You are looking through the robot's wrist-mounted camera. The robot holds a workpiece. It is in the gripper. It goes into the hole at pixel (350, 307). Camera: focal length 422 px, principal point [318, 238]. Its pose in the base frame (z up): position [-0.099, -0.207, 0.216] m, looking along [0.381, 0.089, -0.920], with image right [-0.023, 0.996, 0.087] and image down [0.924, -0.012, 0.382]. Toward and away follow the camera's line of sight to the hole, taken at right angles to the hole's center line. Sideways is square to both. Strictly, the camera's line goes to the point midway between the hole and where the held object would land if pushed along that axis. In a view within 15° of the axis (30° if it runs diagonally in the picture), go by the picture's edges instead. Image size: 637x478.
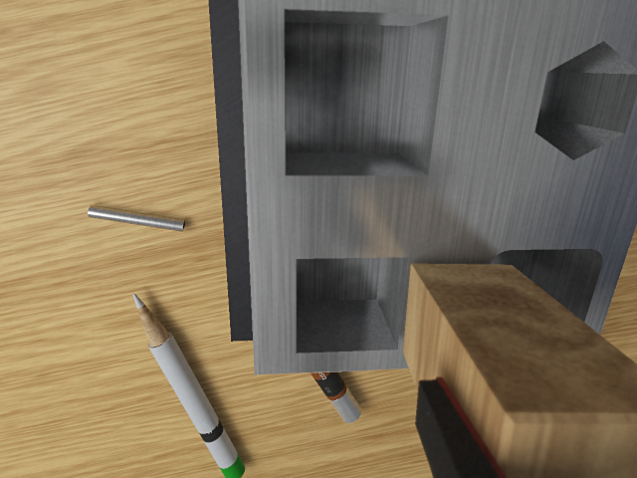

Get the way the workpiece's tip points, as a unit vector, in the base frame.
[0.09, 0.07, -0.99]
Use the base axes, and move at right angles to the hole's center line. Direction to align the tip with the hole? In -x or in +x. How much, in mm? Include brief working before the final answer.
Move right ≈ -30.9 mm, along [-0.48, 0.88, 0.00]
Move away from the camera ≈ -16.7 mm, along [0.88, 0.48, 0.00]
x: -30.9 × -0.48 + -16.7 × 0.88 = 0.1 mm
=> +x, 0.1 mm
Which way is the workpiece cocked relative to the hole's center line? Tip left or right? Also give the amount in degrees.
right, 1°
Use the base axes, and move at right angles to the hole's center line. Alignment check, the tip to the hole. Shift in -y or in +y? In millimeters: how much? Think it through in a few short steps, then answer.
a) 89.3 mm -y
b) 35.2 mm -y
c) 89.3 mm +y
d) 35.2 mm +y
Move right ≈ -30.9 mm, along [-0.48, 0.88, 0.00]
Move away from the camera ≈ -16.7 mm, along [0.88, 0.48, 0.00]
y: -30.9 × 0.88 + -16.7 × 0.48 = -35.2 mm
=> b
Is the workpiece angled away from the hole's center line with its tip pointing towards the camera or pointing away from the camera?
away
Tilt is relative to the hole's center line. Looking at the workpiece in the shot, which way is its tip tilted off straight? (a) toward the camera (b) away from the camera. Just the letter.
b
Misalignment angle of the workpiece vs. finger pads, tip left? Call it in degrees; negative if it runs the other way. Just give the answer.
-4
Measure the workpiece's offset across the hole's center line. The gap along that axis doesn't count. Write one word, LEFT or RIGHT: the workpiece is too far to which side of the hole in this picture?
RIGHT
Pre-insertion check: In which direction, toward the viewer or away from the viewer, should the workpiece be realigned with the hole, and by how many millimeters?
Toward the viewer, 16.7 mm
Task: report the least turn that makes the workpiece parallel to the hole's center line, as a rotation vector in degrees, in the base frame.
[-4, 5, 0]
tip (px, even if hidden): [454, 308]
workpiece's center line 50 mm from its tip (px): [525, 409]
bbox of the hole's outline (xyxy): [295, 257, 408, 353]
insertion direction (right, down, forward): [-0.09, -0.38, 0.92]
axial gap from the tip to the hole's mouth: 2.6 mm
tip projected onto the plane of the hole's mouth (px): [451, 304]
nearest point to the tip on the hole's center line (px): [351, 311]
